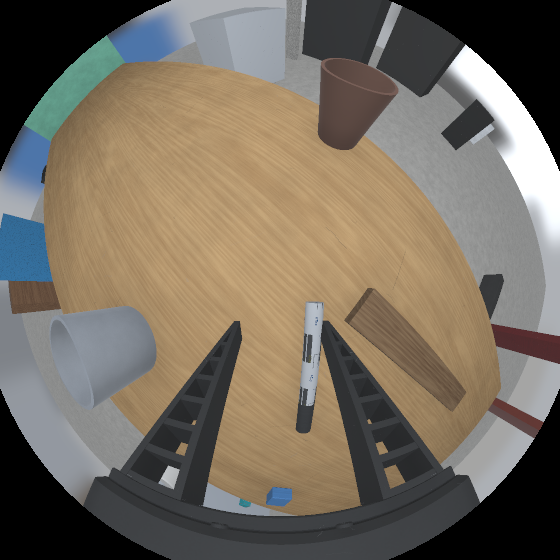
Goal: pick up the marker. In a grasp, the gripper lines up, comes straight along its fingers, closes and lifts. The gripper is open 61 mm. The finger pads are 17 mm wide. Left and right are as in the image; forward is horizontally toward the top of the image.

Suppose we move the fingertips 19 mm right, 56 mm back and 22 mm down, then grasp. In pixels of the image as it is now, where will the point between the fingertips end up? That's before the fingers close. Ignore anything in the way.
[301, 380]

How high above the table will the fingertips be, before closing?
7 mm

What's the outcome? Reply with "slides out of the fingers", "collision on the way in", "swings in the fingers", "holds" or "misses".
holds
